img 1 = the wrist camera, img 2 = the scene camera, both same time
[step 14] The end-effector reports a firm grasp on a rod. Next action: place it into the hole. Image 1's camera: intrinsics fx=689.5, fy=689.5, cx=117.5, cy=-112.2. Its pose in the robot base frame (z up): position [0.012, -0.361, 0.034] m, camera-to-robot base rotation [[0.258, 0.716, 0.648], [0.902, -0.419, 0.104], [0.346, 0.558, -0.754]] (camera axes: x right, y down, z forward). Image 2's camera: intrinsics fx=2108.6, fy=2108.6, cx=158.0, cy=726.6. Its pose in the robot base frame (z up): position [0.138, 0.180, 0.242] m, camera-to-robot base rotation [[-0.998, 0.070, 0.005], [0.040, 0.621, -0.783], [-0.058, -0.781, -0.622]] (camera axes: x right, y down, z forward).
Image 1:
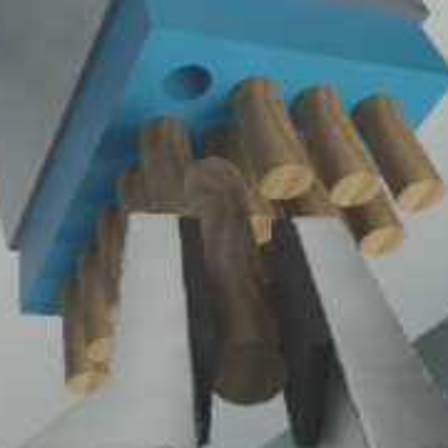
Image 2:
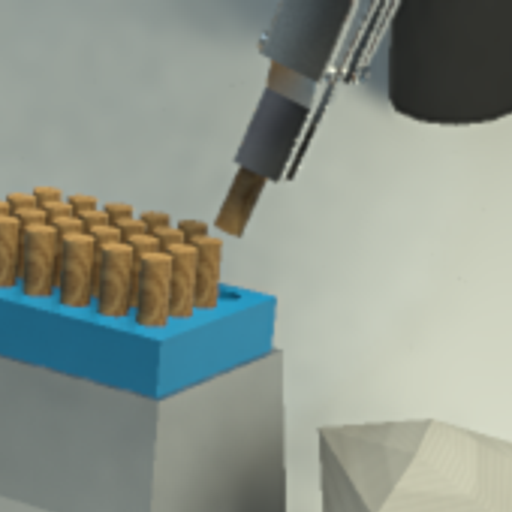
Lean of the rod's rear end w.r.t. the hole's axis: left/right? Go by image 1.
left
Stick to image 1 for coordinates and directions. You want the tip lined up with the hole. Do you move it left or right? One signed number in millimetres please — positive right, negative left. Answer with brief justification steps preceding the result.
Tip at (212, 182), hole at (187, 83)
Gap along the axis ≈ 18.0 mm
Pushed straight in, it lands at (186, 87)
Its miss has a component of 1.7 px left
Scale that way ≈ 5.93 px/mm
Offset = 1.7 / 5.93 = 0.3 mm
Answer: 0.3
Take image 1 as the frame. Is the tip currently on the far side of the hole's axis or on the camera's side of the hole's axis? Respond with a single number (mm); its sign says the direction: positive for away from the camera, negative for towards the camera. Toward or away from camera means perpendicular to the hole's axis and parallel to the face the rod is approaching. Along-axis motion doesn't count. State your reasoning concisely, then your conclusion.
Image 1: tip at (212, 182), hole at (187, 83)
Image 2: tip at (227, 230), hole at (225, 295)
Let g be the gap along the axis, d the offset away from image 1's camera, and s the offset to the right in image 1
s ≈ -0.3 mm
In image 1 it looks 14.3 mm out along the axis: 0.76 g + 0.65 d = 14.3
In image 2 it looks -1.0 mm across the axis (right is positive): -1.0 d + 0.04 s = -1.0
Solving: g = 18.0 mm, d = 1.0 mm
Answer: 1.0
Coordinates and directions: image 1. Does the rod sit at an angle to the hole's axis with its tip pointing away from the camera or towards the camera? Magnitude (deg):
away, 20 degrees
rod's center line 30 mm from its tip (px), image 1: (246, 367)
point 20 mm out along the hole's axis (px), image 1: (216, 189)
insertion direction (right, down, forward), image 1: [-0.13, -0.52, 0.84]
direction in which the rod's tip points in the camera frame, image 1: [0.01, -0.23, 0.97]
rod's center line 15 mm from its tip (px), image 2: (250, 179)
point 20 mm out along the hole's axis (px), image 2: (231, 223)
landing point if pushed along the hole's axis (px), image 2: (221, 295)
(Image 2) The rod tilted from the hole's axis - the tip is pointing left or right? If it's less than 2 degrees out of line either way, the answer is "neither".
left
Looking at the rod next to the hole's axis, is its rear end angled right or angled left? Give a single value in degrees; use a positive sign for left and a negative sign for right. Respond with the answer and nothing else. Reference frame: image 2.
-20
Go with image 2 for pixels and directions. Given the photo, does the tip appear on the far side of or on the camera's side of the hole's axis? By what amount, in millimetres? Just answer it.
far side, 0.2 mm
